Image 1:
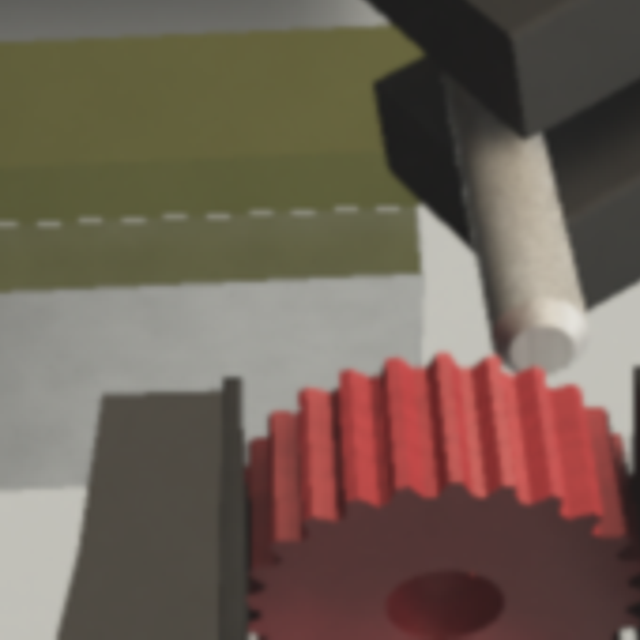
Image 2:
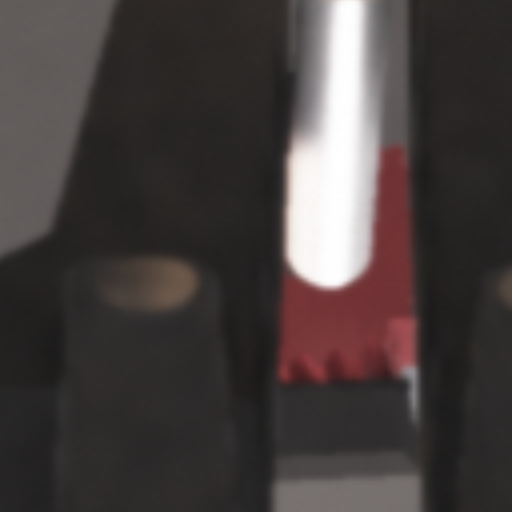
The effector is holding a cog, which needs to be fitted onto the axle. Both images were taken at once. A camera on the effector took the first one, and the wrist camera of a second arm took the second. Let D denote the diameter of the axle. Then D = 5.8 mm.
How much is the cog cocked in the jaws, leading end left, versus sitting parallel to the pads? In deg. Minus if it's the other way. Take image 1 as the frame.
0
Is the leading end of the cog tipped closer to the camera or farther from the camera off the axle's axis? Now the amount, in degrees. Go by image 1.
closer, 11°
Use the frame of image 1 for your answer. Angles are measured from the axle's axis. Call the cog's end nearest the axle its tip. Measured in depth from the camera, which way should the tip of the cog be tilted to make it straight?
Away from the camera
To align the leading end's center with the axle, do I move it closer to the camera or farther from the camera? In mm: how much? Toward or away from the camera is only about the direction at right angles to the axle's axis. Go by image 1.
farther, 1.5 mm
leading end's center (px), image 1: [432, 476]
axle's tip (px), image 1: [542, 350]
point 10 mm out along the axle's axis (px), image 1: [571, 484]
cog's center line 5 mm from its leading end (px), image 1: [440, 563]
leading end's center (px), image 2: [305, 240]
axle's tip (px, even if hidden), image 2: [328, 256]
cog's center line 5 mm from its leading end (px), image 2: [315, 273]
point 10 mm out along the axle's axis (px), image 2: [323, 332]
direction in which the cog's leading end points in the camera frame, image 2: [-0.20, -0.64, -0.74]
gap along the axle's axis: 9.4 mm
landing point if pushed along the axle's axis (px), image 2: [308, 167]
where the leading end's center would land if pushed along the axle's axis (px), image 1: [415, 350]
